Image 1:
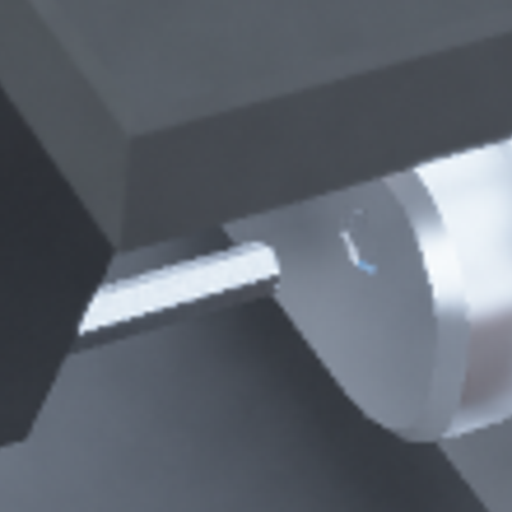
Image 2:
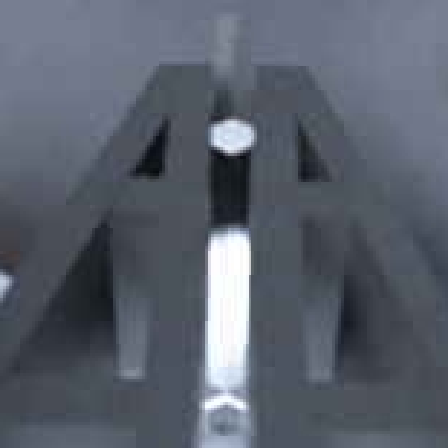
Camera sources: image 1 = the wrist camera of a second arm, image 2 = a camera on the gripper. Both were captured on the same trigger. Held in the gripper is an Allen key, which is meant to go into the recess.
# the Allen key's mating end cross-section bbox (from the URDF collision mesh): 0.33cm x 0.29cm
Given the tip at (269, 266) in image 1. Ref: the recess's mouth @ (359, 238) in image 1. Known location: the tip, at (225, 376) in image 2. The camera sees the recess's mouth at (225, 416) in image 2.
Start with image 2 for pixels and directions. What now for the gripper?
It's lined up and straight, so slide it straight in.
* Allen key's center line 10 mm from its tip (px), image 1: (119, 310)
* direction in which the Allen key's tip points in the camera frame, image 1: [0.92, -0.23, 0.31]
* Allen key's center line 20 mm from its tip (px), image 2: (229, 223)
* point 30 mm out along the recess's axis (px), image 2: (231, 189)
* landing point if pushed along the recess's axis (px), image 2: (224, 416)
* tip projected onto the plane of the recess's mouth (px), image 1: (359, 239)
